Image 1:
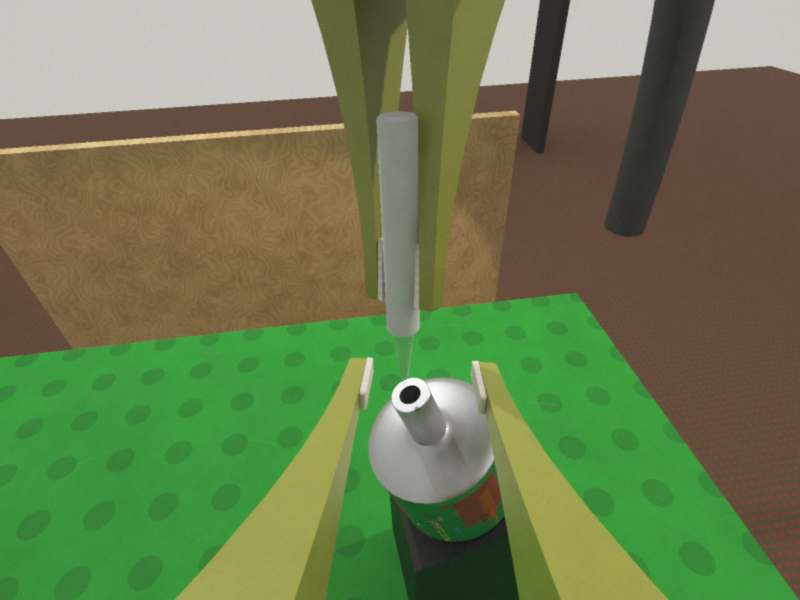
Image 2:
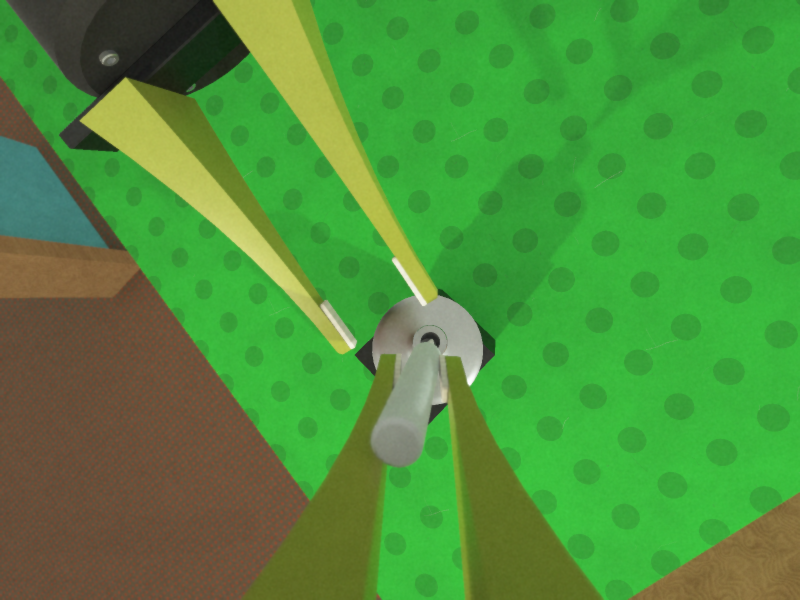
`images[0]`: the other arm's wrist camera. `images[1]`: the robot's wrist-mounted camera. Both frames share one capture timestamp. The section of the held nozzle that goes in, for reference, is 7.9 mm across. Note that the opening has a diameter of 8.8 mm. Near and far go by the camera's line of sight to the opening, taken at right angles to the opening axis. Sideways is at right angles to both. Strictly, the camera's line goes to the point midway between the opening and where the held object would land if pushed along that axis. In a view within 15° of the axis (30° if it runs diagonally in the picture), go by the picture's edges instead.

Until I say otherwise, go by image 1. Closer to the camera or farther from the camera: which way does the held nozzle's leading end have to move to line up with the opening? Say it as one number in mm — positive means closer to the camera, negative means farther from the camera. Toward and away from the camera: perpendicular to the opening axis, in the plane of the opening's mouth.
+0.3

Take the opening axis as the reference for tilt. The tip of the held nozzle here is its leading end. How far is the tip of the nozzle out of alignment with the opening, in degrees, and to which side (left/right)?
20 degrees, left

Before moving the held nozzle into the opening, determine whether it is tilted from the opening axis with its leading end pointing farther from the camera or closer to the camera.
closer

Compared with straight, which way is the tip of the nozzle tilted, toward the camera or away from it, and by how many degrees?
Toward the camera, 6°
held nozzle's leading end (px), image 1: (404, 384)
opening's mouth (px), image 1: (410, 394)
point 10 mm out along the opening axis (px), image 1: (401, 379)
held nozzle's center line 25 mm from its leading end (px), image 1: (403, 329)
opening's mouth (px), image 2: (430, 341)
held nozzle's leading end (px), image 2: (431, 340)
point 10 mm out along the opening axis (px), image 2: (431, 339)
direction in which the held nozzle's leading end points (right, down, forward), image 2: [0.15, -0.13, 0.98]
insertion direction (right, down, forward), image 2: [0.02, 0.21, 0.98]
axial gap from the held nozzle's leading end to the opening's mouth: 6.1 mm
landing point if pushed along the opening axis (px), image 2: (430, 342)
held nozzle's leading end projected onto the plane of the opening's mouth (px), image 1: (409, 393)

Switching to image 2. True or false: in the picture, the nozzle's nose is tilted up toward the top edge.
True
